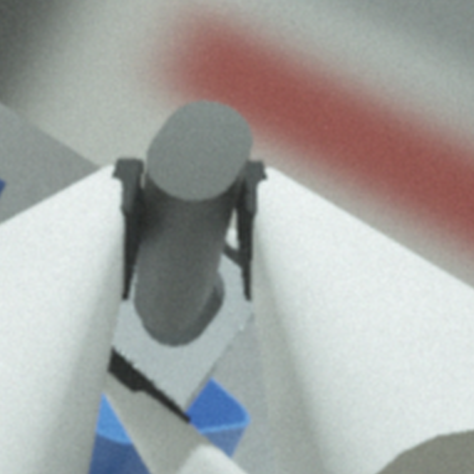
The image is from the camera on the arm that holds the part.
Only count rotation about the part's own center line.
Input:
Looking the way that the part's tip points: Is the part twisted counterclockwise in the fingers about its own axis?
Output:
no
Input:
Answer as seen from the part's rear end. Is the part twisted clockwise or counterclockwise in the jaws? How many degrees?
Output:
clockwise, 27°
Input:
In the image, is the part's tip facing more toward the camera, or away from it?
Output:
away
